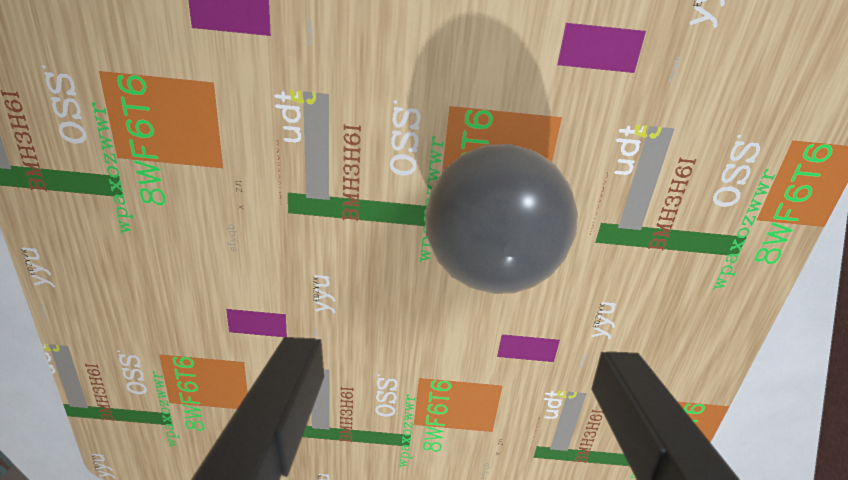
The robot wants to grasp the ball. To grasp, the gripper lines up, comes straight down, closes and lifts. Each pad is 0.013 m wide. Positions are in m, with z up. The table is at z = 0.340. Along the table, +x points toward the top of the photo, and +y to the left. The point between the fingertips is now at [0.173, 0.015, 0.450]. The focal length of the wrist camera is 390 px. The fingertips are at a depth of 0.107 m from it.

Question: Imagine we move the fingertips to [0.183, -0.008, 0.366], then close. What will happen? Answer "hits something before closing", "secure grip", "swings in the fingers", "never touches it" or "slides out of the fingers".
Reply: secure grip

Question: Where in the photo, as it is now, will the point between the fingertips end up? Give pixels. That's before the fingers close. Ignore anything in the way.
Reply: [499, 224]

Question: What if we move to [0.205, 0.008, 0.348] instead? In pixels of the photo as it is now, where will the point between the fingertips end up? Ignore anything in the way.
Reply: [463, 169]

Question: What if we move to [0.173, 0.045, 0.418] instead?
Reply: [368, 302]

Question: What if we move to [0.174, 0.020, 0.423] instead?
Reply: [439, 309]
